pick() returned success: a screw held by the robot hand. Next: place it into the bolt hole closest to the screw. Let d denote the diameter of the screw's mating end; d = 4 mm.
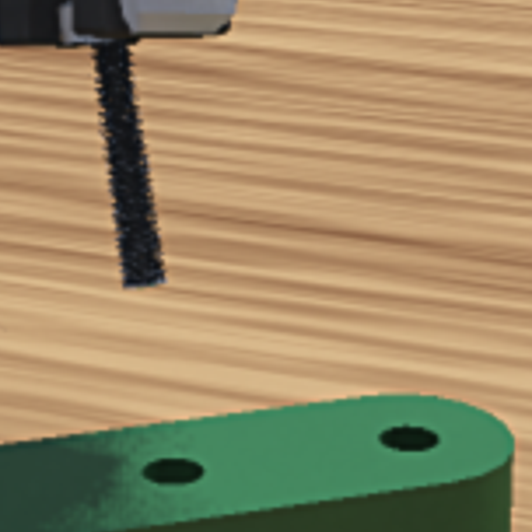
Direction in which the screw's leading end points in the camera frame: [0.14, 0.99, 0.06]
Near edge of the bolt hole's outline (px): [173, 485]
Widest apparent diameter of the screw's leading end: 46 px
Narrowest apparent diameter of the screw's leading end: 6 px
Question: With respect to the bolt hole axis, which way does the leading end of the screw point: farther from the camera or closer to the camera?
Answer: Closer
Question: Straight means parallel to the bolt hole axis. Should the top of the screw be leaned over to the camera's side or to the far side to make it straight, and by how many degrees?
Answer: To the camera's side, 13 degrees.
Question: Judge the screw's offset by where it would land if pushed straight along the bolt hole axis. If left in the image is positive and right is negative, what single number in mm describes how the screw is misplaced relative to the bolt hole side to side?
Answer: +2.2 mm
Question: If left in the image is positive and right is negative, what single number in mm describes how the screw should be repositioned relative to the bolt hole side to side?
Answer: -2.2 mm
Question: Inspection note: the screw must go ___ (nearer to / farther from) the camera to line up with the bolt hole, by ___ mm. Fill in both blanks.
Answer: Nearer to, 3.3 mm
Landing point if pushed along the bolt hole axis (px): [147, 454]
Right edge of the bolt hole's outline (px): [204, 471]
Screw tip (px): [145, 285]
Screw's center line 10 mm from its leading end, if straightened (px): [143, 169]
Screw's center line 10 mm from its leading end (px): [127, 165]
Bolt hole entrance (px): [173, 471]
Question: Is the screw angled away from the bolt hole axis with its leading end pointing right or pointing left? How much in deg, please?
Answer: 8° right
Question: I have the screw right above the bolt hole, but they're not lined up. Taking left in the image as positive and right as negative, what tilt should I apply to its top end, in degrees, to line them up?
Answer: -8°
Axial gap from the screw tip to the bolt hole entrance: 15.3 mm
